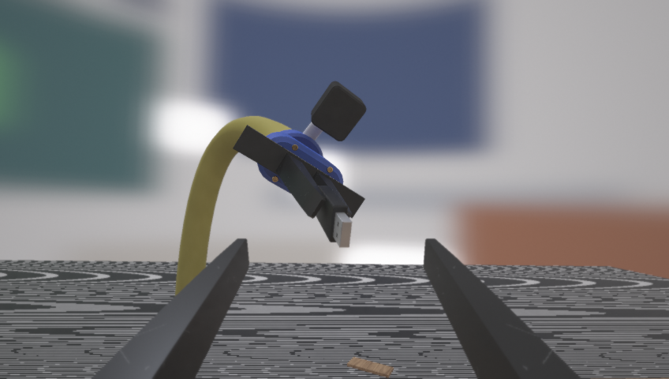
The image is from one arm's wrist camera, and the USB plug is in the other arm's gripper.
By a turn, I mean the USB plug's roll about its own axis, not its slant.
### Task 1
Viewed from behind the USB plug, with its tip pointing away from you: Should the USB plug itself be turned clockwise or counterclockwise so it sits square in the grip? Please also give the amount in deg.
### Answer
28° counterclockwise
